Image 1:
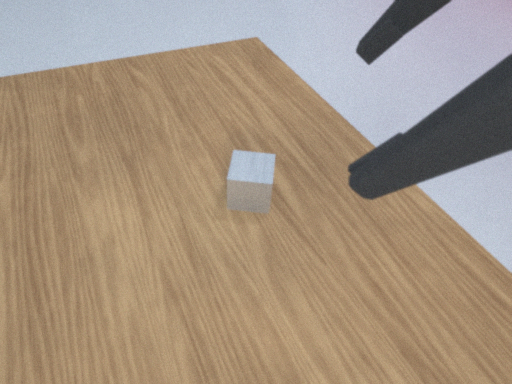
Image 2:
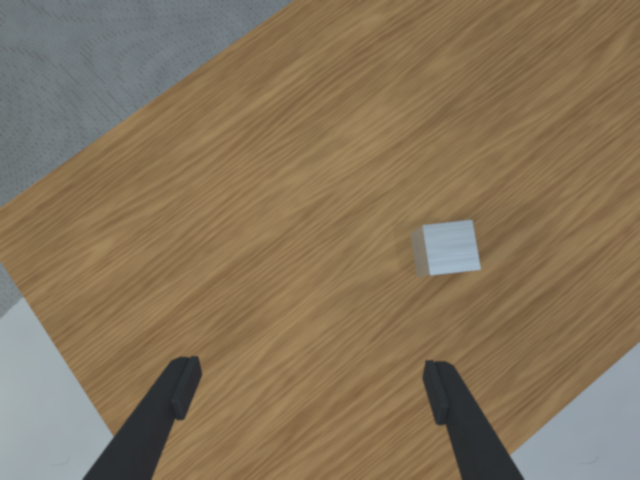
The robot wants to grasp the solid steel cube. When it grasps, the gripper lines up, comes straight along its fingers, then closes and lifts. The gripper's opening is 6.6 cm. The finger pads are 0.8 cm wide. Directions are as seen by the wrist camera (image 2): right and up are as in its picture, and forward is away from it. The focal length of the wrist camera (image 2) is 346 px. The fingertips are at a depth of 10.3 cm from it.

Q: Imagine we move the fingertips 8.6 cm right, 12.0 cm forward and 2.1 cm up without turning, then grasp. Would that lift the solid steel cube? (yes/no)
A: yes

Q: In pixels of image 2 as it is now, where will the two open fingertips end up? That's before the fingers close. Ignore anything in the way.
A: [398, 265] and [501, 266]
